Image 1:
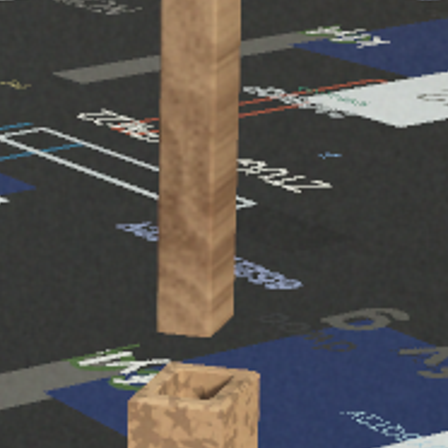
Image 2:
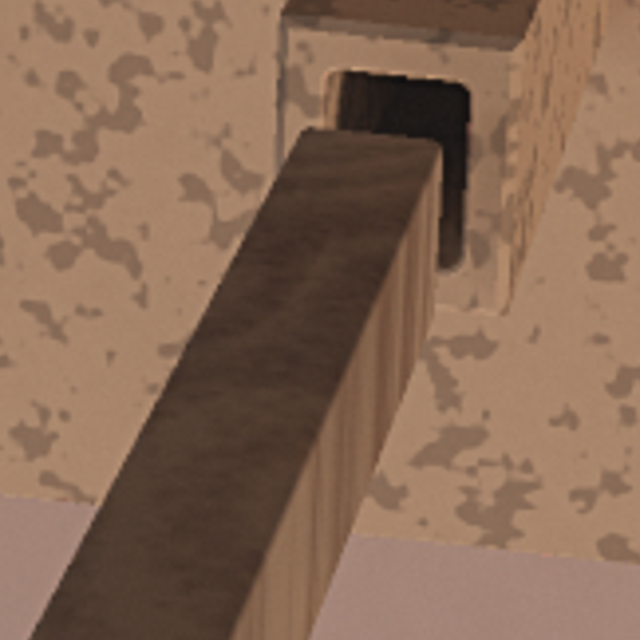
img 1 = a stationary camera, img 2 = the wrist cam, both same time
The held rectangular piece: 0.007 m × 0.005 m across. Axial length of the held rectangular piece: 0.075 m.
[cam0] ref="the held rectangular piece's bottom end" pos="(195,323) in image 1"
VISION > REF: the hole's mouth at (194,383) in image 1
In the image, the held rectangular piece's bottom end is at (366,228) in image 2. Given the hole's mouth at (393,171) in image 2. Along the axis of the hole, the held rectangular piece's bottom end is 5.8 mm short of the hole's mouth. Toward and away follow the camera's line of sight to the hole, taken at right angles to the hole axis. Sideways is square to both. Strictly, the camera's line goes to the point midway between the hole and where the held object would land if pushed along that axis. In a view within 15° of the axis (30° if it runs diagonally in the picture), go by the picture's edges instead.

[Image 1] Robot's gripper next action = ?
It's lined up and straight, so push it straight in.

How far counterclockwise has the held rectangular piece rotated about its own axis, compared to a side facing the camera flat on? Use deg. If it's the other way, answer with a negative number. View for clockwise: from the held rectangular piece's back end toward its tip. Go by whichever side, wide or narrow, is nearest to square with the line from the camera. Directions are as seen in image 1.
-18
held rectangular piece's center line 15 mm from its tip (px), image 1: (198,159)
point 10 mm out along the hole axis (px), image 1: (196,277)
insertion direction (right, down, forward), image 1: [0.06, 0.92, 0.40]
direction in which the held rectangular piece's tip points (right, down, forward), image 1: [0.06, 0.92, 0.40]
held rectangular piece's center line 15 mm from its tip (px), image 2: (287,401)
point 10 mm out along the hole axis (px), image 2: (346,274)
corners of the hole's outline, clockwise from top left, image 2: (325,68), (470,84), (459,271), (317,256)
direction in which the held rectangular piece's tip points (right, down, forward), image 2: [0.07, -0.42, 0.91]
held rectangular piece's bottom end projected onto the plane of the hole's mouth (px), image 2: (392,170)
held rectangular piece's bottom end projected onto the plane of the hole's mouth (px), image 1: (194,383)
